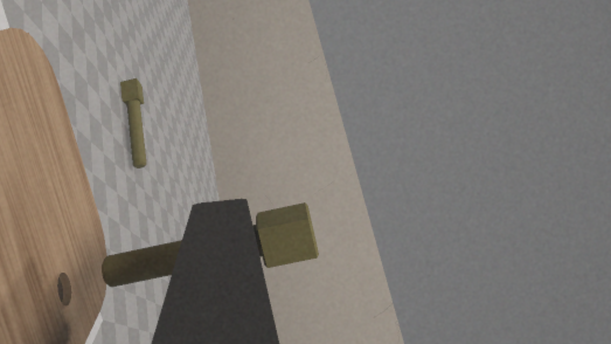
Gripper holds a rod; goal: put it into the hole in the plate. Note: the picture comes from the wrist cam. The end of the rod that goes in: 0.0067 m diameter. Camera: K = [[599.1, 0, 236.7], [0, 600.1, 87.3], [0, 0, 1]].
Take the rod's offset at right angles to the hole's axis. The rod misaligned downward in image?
No
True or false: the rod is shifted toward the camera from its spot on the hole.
False
